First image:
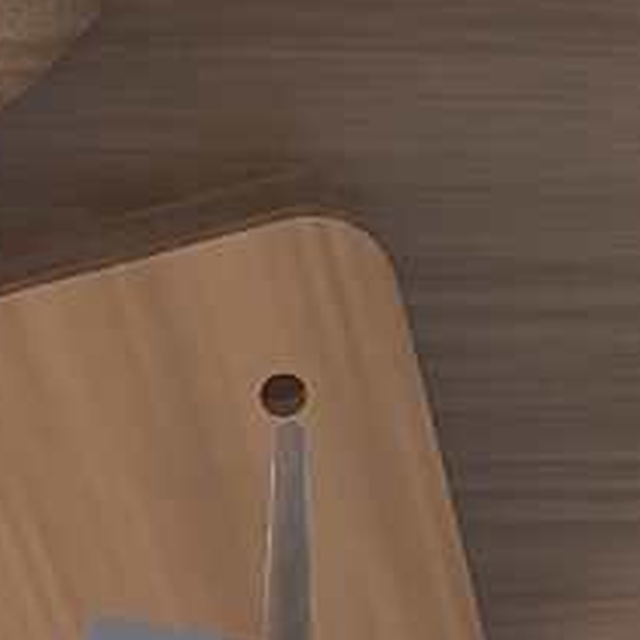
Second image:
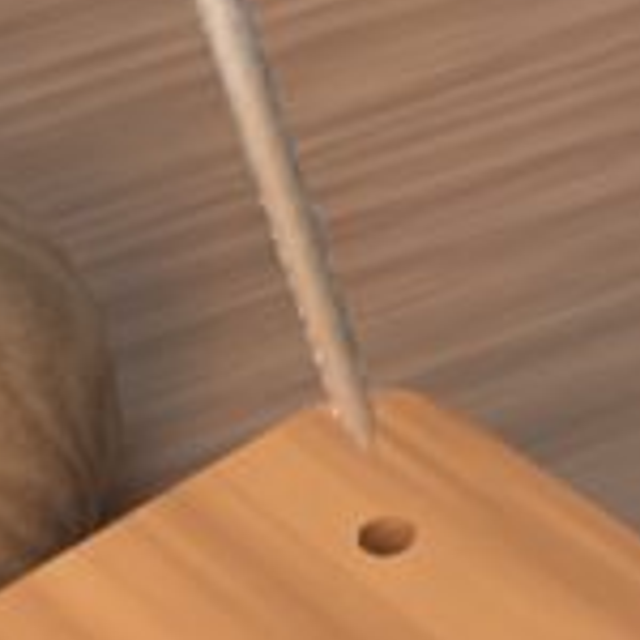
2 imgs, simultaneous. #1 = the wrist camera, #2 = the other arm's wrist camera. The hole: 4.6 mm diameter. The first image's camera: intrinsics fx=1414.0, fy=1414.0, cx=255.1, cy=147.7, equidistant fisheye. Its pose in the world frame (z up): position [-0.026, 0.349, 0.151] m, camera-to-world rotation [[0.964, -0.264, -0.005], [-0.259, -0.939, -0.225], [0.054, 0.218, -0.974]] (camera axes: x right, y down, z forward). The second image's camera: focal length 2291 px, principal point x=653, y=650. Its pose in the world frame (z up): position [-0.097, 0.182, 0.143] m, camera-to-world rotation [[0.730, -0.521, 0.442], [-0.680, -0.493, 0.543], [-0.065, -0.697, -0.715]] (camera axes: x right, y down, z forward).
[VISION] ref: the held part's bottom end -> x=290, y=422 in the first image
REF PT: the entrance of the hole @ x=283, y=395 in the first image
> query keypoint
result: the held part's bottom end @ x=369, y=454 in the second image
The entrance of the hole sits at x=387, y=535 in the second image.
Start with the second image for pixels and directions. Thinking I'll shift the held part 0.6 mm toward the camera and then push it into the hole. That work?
Not yet. Tilt the held part's tail end 5° right, pivoting on its tip. Then make that move, and guide it straight in.
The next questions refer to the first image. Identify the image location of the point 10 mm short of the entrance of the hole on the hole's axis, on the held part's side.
x=291, y=438
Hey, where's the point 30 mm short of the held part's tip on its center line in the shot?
x=288, y=570
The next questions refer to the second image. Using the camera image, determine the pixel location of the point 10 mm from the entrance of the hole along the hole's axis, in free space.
x=366, y=435
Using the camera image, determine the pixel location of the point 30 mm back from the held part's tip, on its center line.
x=255, y=107
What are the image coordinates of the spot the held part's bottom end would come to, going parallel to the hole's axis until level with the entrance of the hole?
x=385, y=530
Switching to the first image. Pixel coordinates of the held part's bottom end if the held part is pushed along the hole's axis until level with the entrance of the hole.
x=284, y=389
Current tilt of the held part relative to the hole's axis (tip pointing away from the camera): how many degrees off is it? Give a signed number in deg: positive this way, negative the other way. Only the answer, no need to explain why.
4
